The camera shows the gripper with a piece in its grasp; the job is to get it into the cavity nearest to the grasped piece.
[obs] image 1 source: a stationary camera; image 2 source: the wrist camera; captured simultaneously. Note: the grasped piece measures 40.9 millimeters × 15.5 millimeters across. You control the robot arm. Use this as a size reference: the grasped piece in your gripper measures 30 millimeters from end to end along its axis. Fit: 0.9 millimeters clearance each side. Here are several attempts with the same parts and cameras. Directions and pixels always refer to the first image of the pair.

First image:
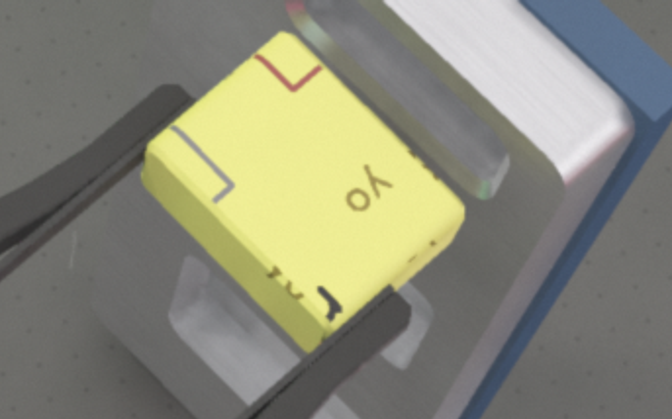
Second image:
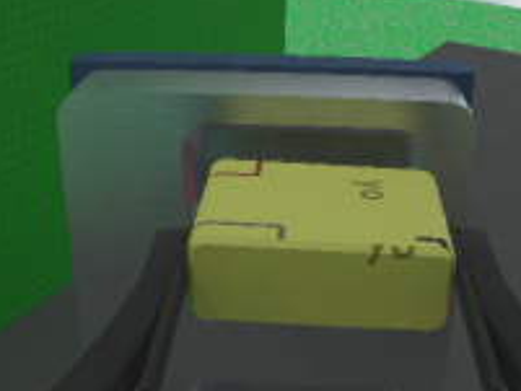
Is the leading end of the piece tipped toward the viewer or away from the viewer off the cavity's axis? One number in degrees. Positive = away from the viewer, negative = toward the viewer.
-2
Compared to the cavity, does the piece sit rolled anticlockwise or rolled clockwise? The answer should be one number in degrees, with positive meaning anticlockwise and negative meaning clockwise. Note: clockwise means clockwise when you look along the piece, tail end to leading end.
-1
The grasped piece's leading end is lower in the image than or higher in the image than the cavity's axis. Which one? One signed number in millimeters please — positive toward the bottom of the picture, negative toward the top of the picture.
+3.9
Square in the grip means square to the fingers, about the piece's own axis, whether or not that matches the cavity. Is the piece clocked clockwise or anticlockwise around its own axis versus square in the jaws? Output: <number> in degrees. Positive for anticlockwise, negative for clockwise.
-3
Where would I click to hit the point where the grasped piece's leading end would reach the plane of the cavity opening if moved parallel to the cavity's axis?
(411, 98)
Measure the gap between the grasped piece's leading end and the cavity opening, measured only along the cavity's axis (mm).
9.3

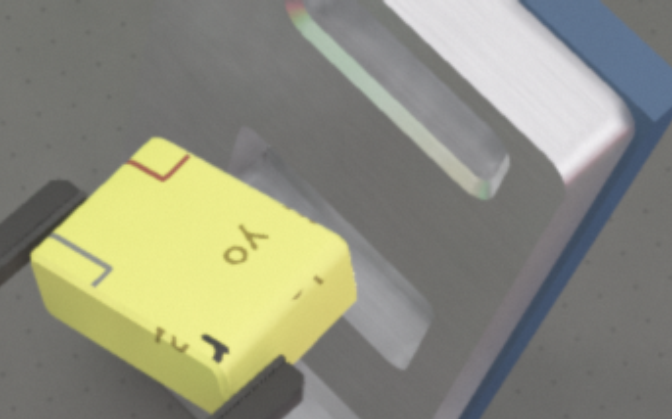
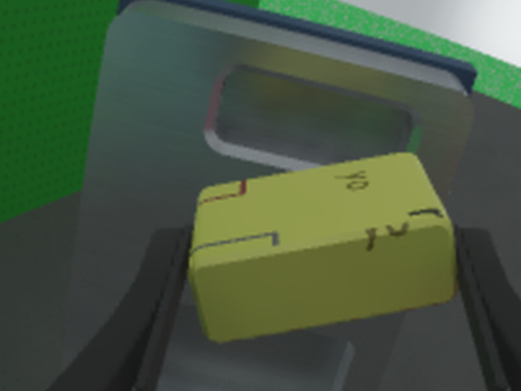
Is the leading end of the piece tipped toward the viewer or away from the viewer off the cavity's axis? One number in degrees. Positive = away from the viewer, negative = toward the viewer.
+3
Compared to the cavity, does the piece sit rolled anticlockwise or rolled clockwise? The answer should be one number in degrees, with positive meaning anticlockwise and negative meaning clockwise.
+23
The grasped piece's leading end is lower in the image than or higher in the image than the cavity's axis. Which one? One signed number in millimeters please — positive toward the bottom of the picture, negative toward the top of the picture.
+1.9
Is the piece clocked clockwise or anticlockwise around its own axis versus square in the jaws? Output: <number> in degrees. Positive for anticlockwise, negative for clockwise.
+9
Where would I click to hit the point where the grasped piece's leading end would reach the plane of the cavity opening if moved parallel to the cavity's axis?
(394, 95)
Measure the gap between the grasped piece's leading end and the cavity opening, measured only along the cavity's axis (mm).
30.4

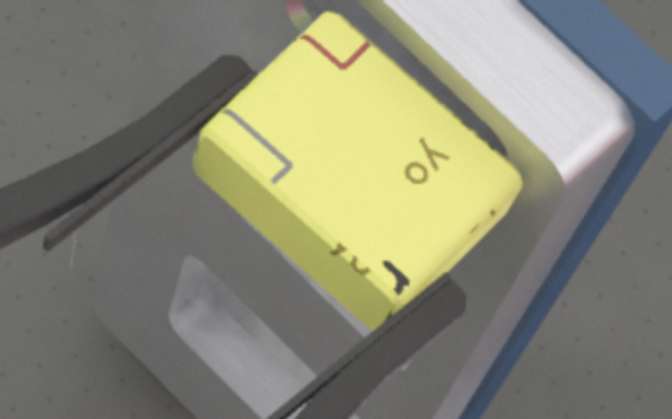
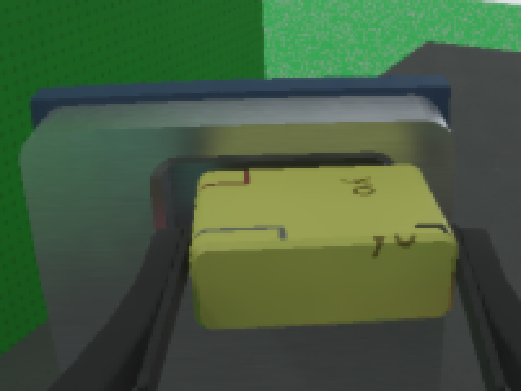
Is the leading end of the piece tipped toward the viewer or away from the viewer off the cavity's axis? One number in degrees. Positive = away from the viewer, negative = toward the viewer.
+1
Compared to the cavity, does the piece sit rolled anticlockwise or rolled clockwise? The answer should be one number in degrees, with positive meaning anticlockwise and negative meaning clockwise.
-1
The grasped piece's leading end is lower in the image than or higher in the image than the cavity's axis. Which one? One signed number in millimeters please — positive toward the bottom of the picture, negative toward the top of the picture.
+6.1
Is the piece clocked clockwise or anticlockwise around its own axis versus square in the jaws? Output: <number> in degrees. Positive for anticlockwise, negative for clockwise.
0
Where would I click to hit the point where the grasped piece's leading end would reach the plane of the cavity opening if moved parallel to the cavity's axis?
(424, 105)
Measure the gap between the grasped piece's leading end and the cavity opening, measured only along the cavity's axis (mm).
1.3

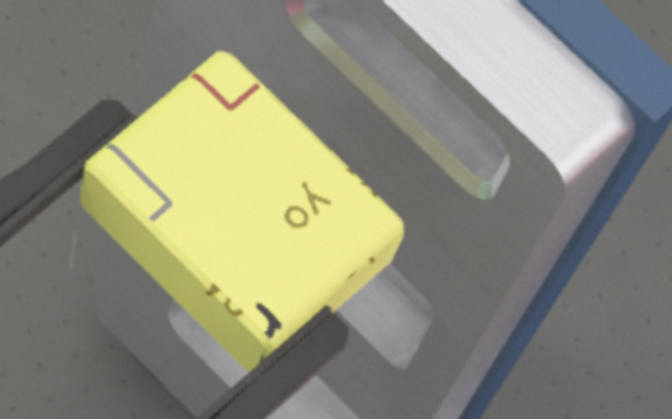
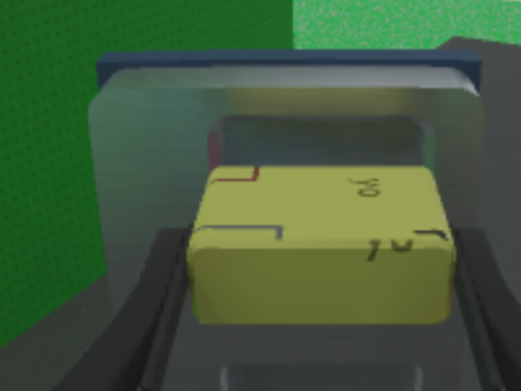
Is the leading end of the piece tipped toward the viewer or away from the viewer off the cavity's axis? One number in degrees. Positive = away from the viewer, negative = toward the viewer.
0
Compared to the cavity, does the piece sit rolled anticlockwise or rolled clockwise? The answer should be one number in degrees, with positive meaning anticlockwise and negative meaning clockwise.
0
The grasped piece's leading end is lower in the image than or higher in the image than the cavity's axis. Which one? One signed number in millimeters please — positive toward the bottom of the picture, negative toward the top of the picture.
0.0
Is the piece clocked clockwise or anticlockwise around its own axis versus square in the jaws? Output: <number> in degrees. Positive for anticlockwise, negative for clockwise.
0
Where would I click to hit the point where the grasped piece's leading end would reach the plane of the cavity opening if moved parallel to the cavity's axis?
(394, 80)
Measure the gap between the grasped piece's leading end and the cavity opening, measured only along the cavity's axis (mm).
18.9

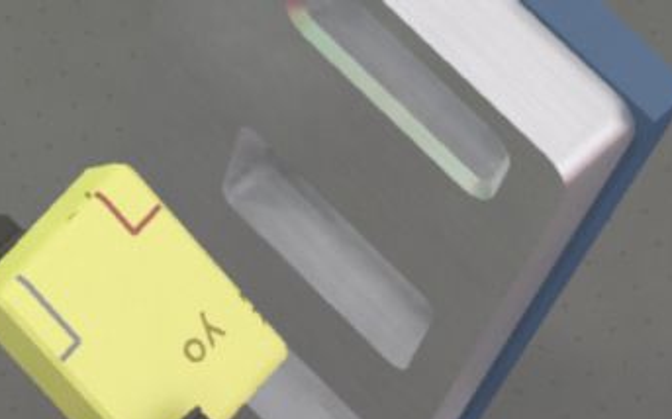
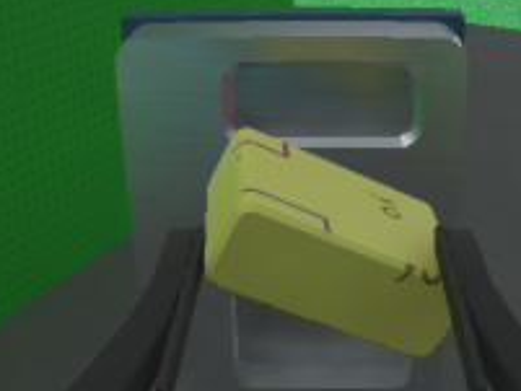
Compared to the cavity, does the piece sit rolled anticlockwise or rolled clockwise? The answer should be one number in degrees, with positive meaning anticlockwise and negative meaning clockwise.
-27
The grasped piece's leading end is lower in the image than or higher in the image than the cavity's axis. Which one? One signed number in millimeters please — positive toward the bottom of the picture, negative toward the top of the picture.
+0.5
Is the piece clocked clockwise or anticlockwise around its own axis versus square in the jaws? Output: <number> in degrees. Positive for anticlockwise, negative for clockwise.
-27
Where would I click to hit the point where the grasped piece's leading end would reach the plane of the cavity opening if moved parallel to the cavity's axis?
(389, 88)
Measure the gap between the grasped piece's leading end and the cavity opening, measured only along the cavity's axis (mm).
43.5

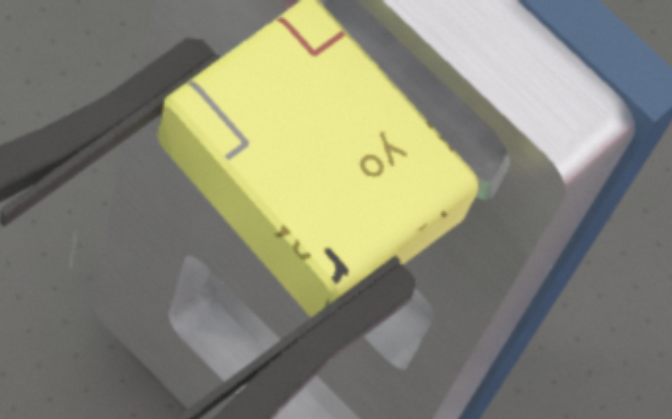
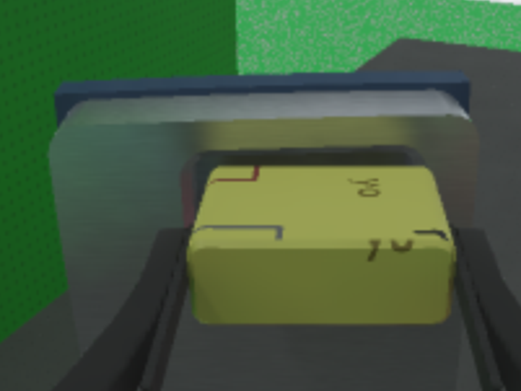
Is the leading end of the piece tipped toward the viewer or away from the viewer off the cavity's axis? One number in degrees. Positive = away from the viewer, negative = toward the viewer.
-1
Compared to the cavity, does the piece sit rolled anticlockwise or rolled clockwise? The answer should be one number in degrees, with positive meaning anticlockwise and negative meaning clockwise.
0
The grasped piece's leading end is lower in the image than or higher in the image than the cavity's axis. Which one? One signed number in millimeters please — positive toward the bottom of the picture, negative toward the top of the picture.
+2.5
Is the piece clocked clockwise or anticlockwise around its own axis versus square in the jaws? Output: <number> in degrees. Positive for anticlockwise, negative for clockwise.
0
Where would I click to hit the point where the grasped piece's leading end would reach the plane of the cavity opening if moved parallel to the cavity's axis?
(408, 88)
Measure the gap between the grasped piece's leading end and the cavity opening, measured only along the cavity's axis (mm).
4.5
